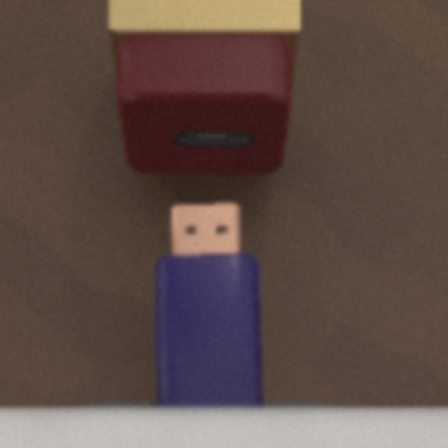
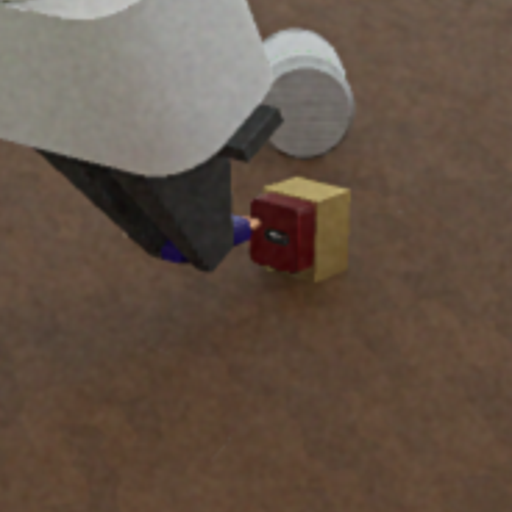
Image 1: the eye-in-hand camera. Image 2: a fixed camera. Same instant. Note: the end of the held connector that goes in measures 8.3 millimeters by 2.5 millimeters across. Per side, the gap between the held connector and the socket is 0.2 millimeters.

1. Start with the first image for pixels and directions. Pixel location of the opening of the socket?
(214, 139)
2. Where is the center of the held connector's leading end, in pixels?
(205, 206)
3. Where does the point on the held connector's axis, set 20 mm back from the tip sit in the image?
(209, 370)
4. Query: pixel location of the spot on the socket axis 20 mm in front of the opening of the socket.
(213, 288)
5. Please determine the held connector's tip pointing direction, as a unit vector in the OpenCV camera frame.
[-0.02, -0.98, 0.18]
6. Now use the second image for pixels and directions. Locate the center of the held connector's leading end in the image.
(250, 221)
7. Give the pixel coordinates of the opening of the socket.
(276, 236)
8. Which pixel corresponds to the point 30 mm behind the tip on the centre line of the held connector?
(191, 246)
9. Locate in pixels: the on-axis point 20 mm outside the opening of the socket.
(237, 250)
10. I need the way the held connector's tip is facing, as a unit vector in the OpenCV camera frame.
[0.62, -0.34, 0.71]
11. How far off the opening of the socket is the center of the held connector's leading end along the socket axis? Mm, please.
12.4 mm
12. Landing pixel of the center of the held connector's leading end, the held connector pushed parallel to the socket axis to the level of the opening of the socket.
(274, 213)
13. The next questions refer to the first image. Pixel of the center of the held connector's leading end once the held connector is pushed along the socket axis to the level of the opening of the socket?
(206, 111)
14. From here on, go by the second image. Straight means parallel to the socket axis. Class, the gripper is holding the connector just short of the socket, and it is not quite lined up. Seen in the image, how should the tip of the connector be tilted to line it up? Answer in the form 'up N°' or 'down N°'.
down 3°
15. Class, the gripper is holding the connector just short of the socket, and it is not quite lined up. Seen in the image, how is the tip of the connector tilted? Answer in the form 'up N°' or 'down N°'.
up 3°
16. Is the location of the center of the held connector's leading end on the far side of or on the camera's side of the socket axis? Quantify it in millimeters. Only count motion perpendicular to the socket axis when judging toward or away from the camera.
camera's side, 2.7 mm
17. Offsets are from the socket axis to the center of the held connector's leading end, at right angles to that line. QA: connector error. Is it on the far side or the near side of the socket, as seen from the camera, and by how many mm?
Near side, 2.7 mm
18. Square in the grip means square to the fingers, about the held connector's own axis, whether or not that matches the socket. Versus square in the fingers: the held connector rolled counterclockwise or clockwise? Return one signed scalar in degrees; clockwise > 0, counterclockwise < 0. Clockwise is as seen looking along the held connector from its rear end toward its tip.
0
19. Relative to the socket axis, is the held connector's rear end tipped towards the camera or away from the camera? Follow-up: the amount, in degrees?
0 deg
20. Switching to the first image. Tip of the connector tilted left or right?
Left
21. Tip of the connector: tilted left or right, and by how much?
Left by 2°
